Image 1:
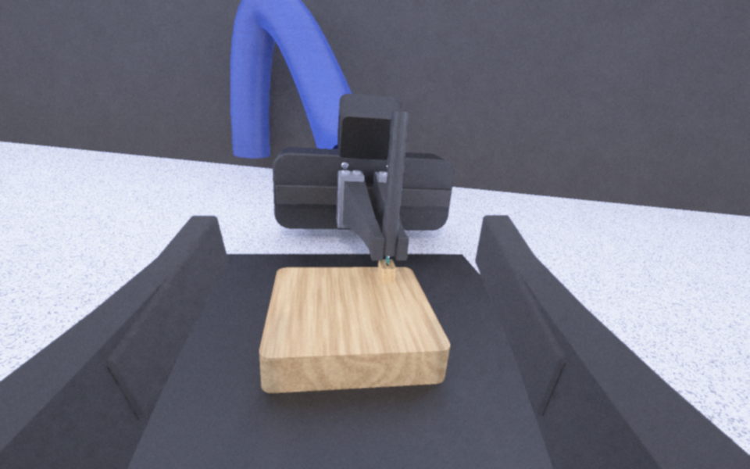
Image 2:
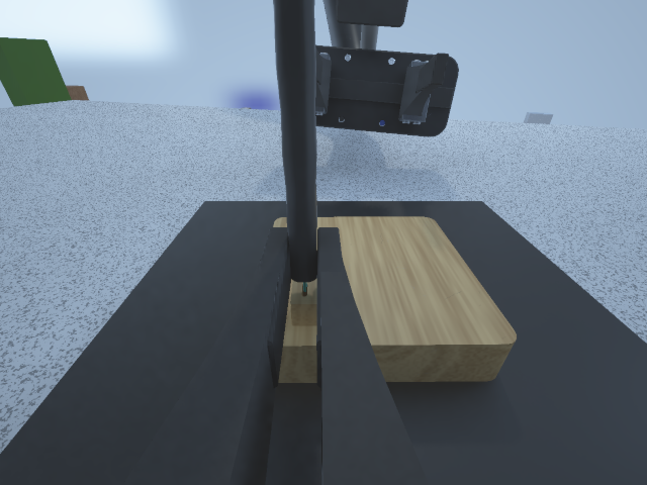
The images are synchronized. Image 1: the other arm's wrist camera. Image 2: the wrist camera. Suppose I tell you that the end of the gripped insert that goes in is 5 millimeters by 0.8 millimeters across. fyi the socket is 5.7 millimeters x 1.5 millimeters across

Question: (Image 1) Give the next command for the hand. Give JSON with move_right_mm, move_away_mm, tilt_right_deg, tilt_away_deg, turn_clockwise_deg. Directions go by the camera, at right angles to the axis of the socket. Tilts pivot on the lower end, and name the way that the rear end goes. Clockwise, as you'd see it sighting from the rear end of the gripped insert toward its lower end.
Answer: {"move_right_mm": 0.1, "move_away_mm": 0.2, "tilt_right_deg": 0, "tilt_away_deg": 0, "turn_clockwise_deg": 0}
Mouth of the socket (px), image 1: (387, 263)
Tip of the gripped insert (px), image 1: (387, 262)
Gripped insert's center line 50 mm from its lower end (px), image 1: (395, 168)
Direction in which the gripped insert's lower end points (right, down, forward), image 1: [-0.07, 0.93, 0.36]
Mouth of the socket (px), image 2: (304, 289)
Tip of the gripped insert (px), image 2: (305, 286)
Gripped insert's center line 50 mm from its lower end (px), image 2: (297, 84)
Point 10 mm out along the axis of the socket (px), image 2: (303, 260)
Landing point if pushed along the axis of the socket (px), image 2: (305, 289)
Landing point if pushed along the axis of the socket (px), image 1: (387, 264)
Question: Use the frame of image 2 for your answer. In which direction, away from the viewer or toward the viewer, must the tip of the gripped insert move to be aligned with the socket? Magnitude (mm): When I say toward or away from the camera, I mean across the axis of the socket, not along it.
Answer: Toward, 0.2 mm
